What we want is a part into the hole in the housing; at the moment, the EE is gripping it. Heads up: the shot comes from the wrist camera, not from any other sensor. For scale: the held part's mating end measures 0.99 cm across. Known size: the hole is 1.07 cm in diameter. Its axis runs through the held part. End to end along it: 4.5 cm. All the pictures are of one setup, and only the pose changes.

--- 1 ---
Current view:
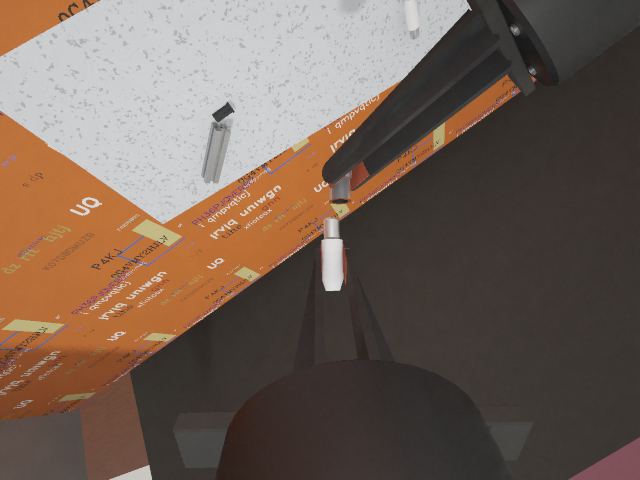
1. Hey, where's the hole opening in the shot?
[340, 201]

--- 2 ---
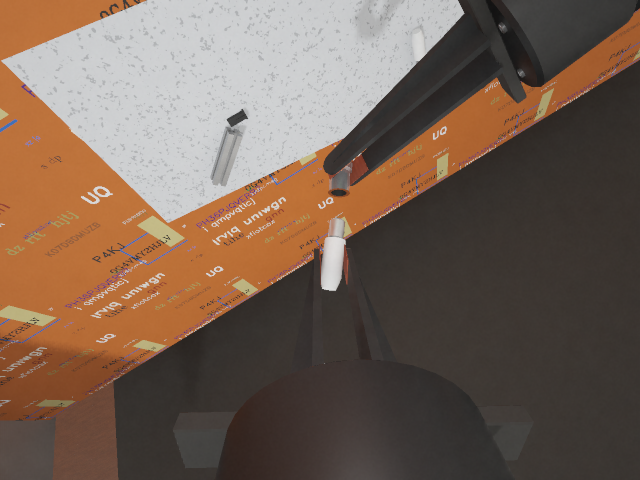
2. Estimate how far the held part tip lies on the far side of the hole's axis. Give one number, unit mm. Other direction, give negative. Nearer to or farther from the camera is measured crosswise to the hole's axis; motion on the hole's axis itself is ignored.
-9
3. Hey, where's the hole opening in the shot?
[338, 192]

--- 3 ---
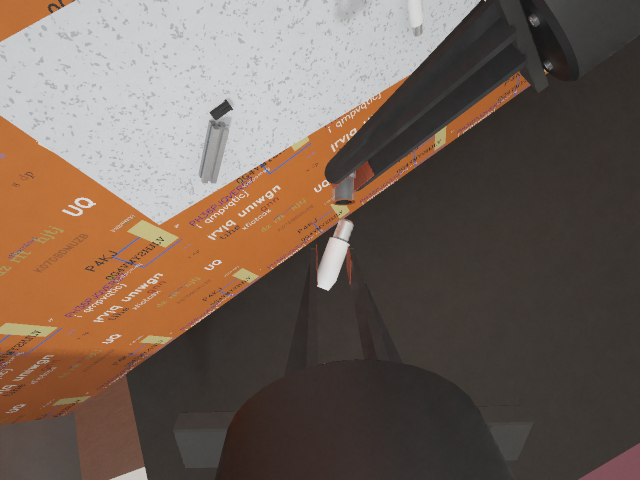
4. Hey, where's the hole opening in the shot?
[343, 202]

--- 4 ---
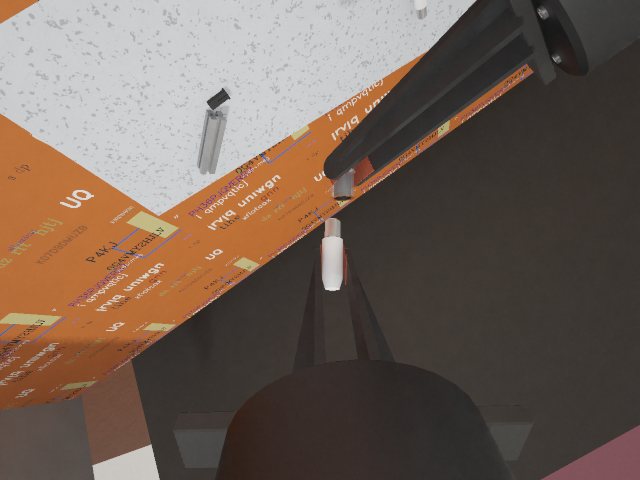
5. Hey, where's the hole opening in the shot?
[342, 198]

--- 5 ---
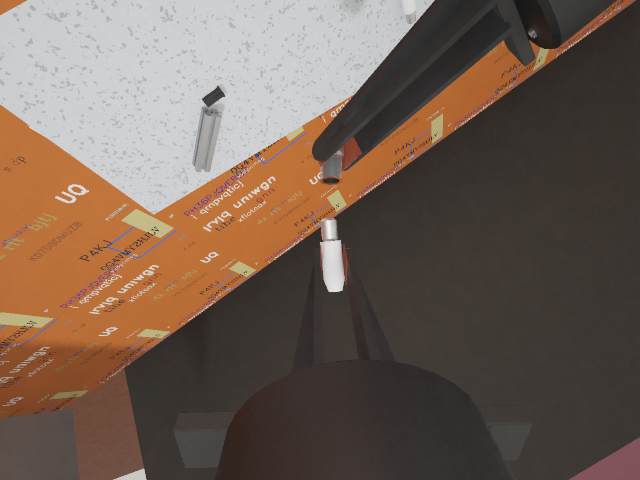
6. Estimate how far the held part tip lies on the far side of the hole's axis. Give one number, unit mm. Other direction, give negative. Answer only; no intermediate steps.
-1
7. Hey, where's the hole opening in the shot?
[331, 180]

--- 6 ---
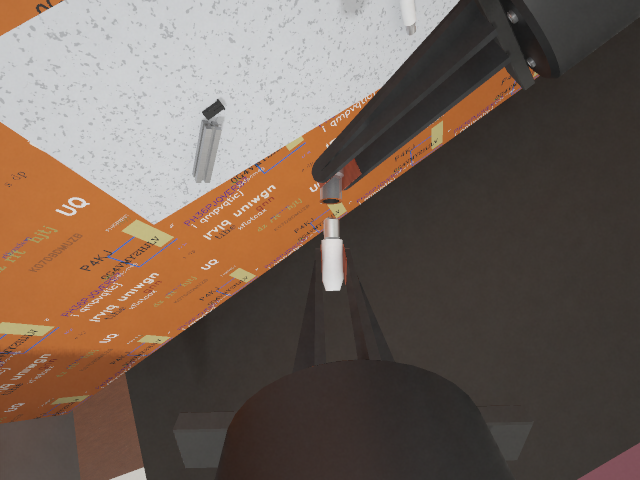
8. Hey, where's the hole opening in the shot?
[330, 201]

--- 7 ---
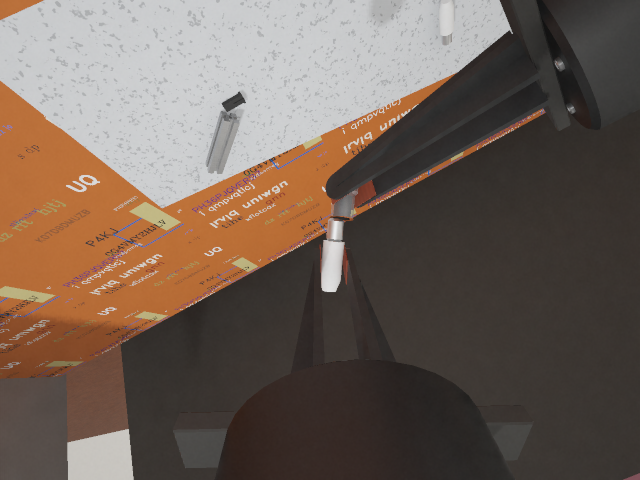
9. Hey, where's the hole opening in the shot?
[341, 218]

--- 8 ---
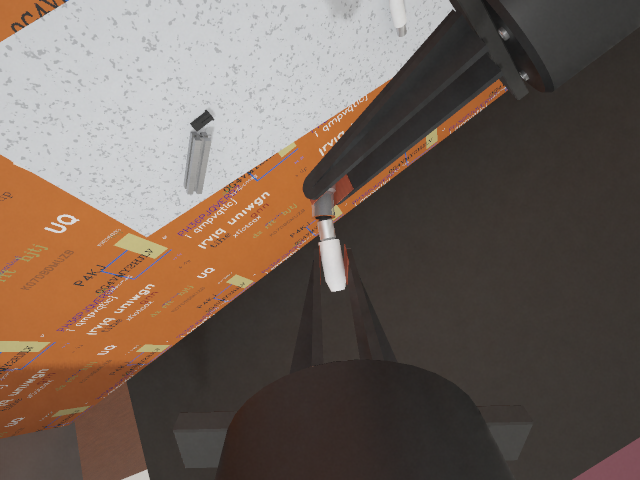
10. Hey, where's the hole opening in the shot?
[323, 217]
